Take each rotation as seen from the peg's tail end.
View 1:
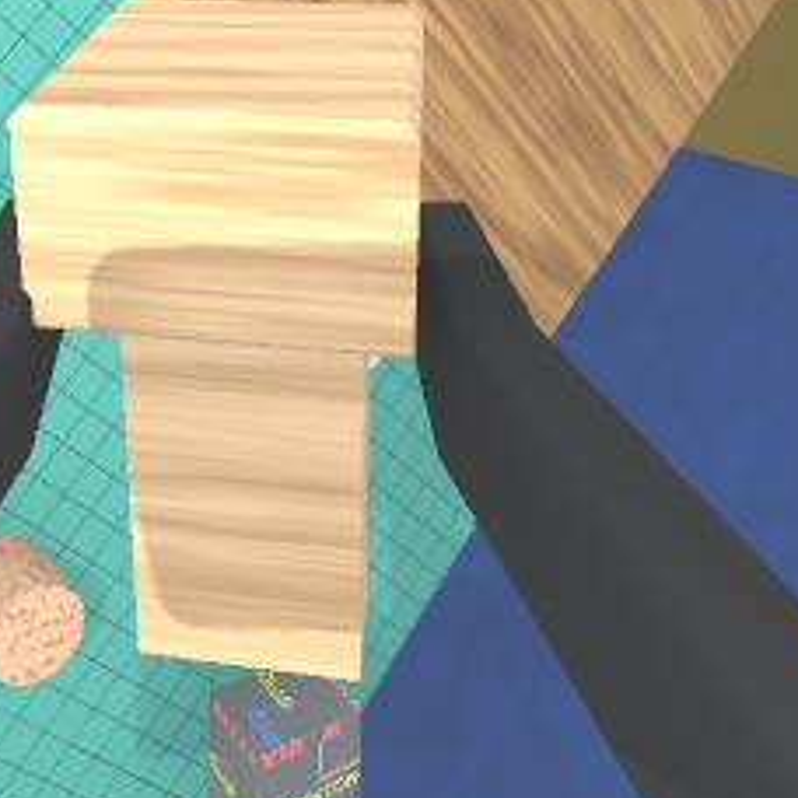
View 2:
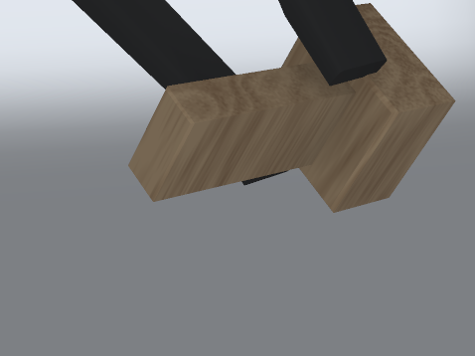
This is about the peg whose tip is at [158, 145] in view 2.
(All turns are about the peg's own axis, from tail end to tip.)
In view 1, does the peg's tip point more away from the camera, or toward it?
Away

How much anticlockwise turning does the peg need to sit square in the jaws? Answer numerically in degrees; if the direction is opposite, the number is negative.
9.9

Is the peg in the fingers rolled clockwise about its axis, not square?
Yes
